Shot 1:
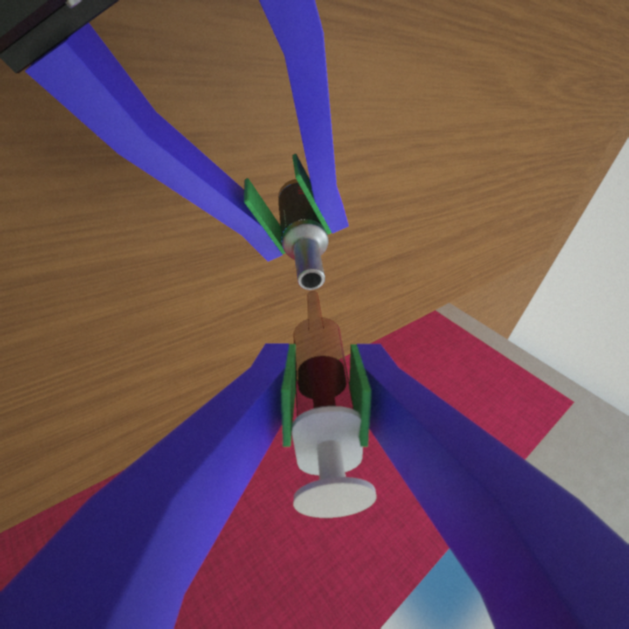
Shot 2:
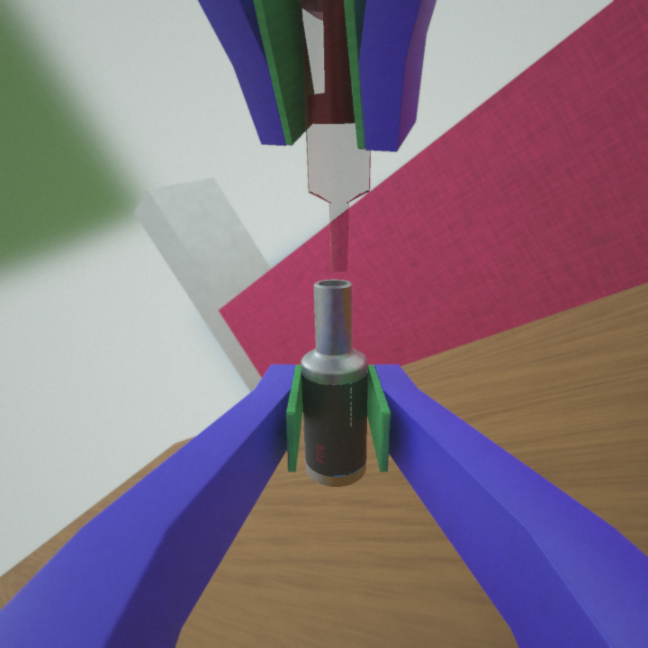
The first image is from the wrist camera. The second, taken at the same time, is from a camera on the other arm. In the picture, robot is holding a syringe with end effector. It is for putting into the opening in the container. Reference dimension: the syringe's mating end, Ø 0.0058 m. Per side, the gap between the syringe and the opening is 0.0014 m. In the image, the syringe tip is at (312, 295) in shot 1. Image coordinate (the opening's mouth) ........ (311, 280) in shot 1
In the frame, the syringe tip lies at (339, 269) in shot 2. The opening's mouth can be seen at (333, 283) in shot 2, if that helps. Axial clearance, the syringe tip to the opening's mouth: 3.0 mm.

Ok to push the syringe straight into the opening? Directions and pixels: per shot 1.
Not yet. Tilt the syringe's tail end 5° away from the camera, pivoting on its tip. Move the syringe 5.4 mm towards the camera. Then slide it straight in.

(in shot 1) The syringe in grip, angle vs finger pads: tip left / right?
left
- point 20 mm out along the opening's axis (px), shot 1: (317, 316)
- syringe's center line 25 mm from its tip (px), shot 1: (317, 338)
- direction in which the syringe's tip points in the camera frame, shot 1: [-0.07, -0.67, 0.74]
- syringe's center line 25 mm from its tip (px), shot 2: (338, 183)
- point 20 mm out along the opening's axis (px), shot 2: (331, 213)
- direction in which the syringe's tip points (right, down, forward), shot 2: [0.02, 0.92, 0.40]
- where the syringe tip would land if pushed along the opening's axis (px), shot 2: (339, 279)
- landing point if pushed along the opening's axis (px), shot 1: (311, 290)

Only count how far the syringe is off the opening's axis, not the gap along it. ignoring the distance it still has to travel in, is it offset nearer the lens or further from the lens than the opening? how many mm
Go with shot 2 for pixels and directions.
further from the lens, 5.0 mm
